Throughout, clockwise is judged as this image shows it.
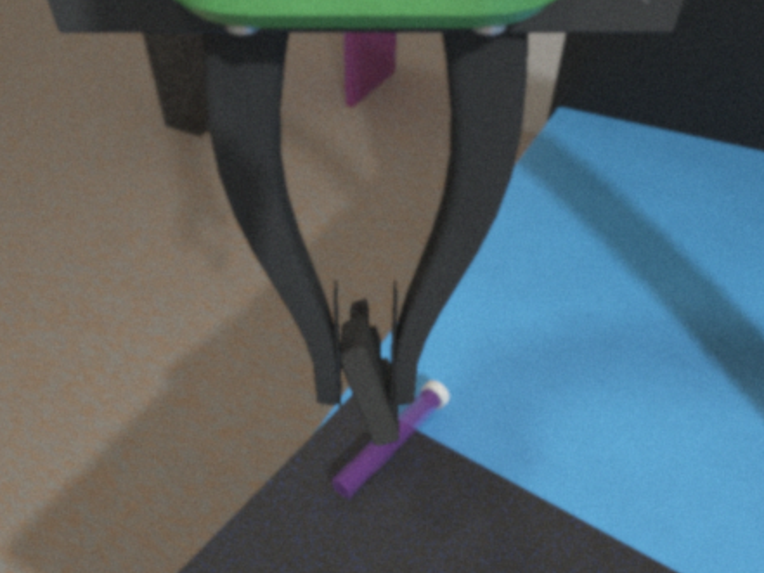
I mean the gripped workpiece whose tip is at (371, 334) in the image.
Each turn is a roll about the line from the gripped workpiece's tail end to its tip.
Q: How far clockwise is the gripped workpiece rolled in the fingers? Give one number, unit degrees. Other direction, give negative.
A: -19
